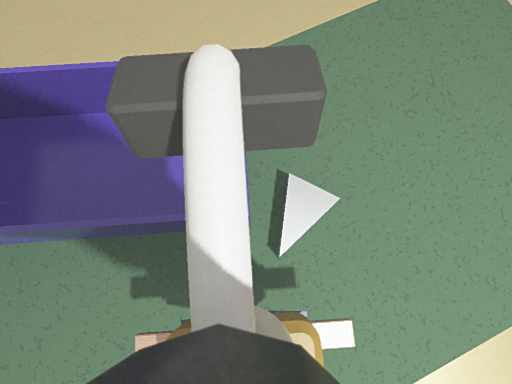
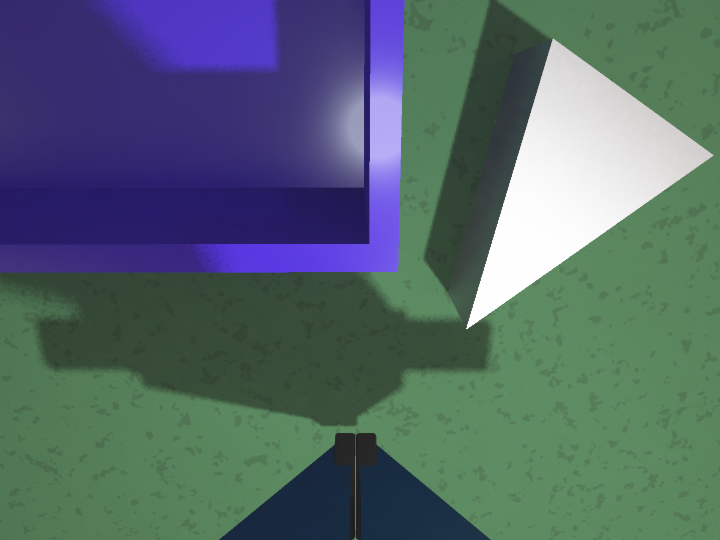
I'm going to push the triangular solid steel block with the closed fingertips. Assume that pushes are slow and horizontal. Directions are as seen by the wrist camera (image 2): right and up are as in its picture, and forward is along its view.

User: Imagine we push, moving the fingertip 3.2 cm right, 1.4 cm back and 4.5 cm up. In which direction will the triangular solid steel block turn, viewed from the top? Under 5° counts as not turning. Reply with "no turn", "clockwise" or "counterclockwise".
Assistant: no turn

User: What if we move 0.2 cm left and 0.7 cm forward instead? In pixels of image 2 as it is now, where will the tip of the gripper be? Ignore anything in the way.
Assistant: (349, 443)

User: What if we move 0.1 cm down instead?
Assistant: (355, 457)
